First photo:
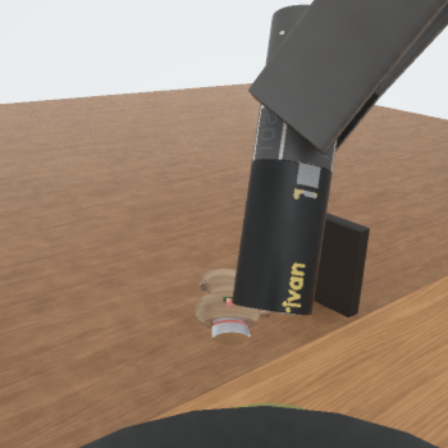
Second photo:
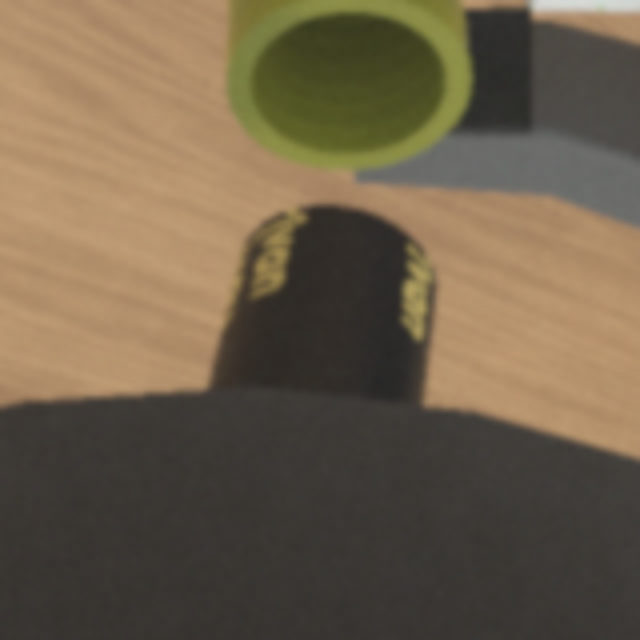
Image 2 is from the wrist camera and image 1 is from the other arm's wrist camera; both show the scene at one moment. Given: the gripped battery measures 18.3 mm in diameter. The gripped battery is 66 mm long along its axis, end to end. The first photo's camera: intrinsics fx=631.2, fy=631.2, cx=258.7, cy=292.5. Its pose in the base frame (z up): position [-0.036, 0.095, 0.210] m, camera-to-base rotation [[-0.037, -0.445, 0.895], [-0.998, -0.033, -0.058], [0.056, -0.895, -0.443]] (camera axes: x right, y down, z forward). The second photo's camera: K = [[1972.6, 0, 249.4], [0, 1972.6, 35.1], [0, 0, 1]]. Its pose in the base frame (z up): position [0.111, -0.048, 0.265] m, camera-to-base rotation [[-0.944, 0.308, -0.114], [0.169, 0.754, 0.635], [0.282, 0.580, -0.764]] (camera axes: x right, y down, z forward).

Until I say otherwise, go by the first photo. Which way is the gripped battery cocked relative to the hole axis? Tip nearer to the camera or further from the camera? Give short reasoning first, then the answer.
If it were straight, the gripped battery would be seen about 79° from end-on
It's seen about 87° from end-on
Its rear end leans 87 - 79 = 8° further from the camera, so its tip points nearer to the camera
Answer: nearer
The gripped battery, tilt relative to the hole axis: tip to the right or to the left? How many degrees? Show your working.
Tip at [271, 309]
30 mm back along its center line: [290, 177]
If it were straight, that would be at [273, 174]
The difference has a component of 17.6 px to the right
At about 4.52 px/mm, that's 17.6 / 4.52 = 3.9 mm
Its rear end leans asin(3.9 / 30) = 7° that way, so its tip points to the left
Answer: 7° left
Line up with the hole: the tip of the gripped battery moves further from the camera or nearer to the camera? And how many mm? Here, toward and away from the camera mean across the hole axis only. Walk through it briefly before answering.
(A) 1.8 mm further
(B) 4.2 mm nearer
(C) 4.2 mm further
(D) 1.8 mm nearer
The first photo: tip at [271, 309], hole at [269, 421]
The second photo: tip at [336, 279], hole at [348, 85]
Let g be the gap along the axis, d the offset away from the first photo's camera, and s the offset to the right in the first photo
s ≈ 0.3 mm
In the first photo it looks 24.6 mm out along the axis: 0.94 g + 0.35 d = 24.6
In the second photo it looks -1.8 mm across the axis (right is positive): -1.0 d - 0.03 s = -1.8
Solving: g = 25.5 mm, d = 1.8 mm
Answer: D
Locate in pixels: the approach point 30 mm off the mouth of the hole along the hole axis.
[270, 291]
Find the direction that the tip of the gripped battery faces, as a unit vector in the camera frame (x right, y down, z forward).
[-0.14, 0.99, 0.02]
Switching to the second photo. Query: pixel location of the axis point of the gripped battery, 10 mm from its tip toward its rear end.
[322, 356]
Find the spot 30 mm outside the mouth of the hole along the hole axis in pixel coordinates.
[358, 317]
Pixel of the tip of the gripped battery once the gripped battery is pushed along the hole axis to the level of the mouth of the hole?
[330, 84]
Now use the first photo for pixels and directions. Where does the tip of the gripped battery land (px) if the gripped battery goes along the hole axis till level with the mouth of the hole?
[270, 418]
